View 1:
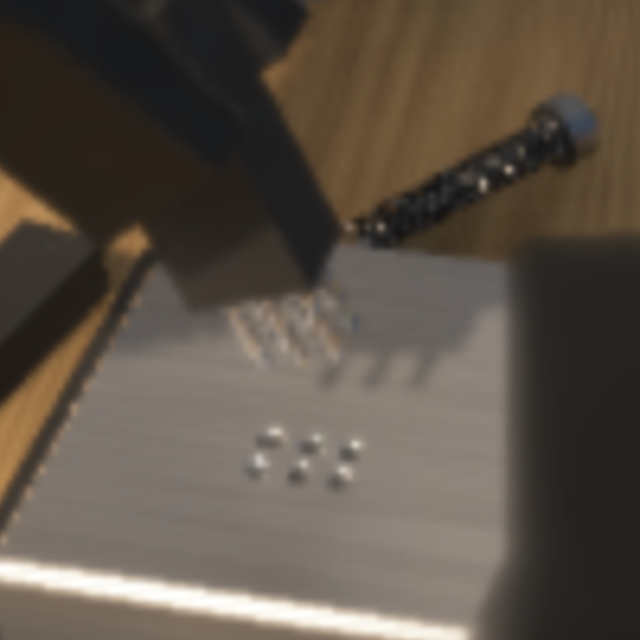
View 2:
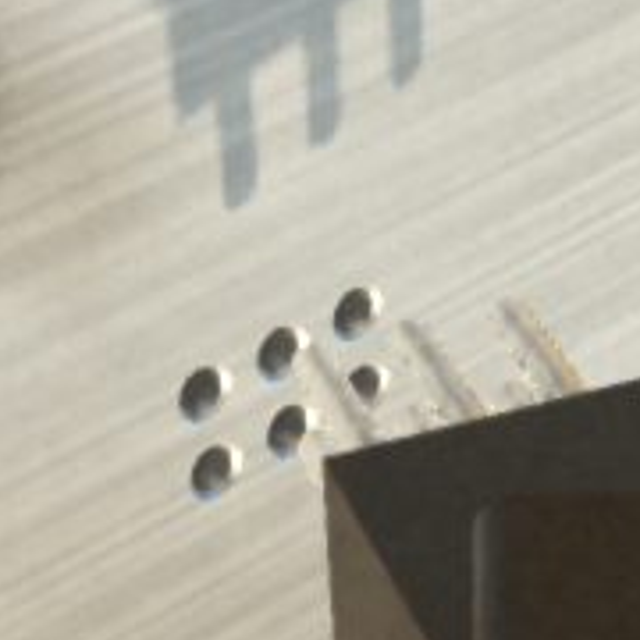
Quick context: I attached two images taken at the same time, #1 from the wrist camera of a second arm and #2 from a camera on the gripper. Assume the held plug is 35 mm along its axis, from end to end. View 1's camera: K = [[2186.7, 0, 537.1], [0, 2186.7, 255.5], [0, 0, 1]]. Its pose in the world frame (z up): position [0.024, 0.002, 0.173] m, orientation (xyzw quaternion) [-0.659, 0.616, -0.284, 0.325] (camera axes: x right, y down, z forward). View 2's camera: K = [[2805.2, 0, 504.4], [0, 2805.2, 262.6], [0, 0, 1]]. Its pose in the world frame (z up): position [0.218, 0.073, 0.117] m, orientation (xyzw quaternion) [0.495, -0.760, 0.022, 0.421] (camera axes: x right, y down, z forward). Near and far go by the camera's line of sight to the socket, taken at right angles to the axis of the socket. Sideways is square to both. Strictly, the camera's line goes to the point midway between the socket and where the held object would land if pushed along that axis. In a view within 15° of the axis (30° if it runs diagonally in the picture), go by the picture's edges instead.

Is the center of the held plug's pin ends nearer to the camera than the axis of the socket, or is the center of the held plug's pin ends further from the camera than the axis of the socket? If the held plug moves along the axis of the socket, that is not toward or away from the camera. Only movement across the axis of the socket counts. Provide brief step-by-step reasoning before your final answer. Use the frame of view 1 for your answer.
View 1: tip at (308, 345), socket at (304, 459)
View 2: tip at (412, 378), socket at (286, 391)
Let g be the gap along the axis, d the offset away from view 1's camera, and s the offset to the right in view 1
s ≈ 1.5 mm
In view 1 it looks 9.3 mm out along the axis: 0.72 g + 0.69 d = 9.3
In view 2 it looks 3.3 mm out along the axis: 0.74 g - 0.65 d + 0.19 s = 3.3
Solving: g = 8.3 mm, d = 4.8 mm
Answer: further
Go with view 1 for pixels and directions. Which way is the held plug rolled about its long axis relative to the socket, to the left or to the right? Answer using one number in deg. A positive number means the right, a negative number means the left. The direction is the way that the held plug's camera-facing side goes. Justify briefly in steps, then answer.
Across its tip, its midline runs from (267, 350) to (350, 339)
Matched to the socket, that would run from (266, 351) to (350, 338)
So it's rolled about 2° to the left
Answer: -2
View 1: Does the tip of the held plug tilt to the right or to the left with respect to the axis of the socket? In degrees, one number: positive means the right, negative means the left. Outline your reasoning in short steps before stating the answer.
Tip at (308, 345)
10 mm back along its center line: (256, 252)
If it were straight, that would be at (296, 250)
The difference has a component of 40.0 px to the left
At about 12.62 px/mm, that's 40.0 / 12.62 = 3.2 mm
Its back end leans asin(3.2 / 10) = 19° that way, so its tip points to the right
Answer: 19
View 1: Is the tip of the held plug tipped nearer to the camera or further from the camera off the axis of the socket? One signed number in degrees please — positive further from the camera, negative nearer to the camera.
-7
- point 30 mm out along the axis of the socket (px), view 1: (266, 169)
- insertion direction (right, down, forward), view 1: [0.03, 0.78, 0.63]
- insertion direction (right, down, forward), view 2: [-0.66, -0.38, 0.65]
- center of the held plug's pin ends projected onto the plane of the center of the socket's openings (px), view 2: (264, 283)
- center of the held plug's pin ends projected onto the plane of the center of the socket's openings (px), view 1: (317, 418)
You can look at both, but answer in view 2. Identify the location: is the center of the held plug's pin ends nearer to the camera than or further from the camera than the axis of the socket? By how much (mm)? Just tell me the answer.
4.1 mm nearer
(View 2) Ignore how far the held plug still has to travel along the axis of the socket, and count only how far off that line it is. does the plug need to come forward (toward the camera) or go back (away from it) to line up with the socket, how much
back, 4.1 mm
